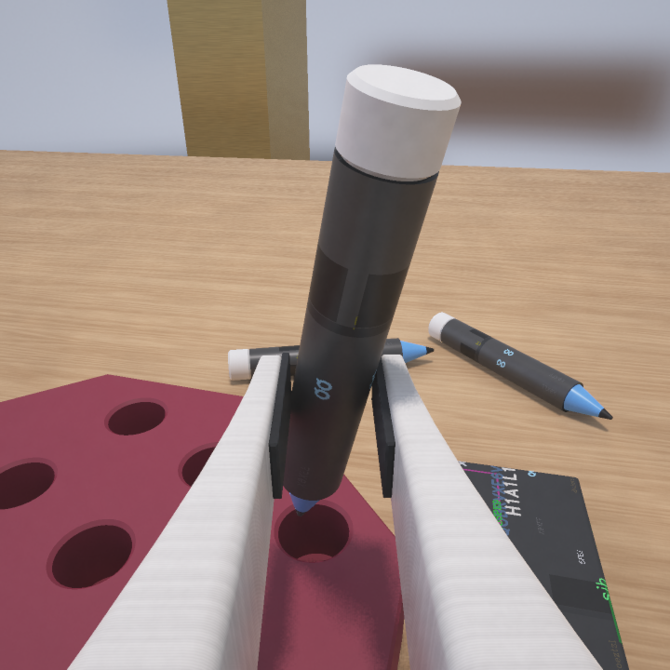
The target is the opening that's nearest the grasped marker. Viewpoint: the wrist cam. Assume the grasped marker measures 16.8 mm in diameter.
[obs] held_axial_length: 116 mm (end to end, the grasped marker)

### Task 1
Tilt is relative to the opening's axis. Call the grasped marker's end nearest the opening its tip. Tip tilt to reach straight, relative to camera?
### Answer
12° toward the camera.

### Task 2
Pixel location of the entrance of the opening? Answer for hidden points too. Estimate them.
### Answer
(313, 528)

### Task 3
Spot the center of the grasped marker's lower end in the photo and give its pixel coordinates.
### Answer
(300, 513)

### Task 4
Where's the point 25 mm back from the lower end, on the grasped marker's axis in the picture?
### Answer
(312, 461)

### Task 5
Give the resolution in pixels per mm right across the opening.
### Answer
3.5

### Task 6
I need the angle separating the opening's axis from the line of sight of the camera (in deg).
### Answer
41

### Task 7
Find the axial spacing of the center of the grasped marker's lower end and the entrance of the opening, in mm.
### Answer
6

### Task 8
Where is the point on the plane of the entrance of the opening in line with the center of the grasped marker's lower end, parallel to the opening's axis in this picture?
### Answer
(300, 529)

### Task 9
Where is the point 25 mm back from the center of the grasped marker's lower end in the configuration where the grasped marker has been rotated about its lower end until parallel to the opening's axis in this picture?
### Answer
(296, 445)
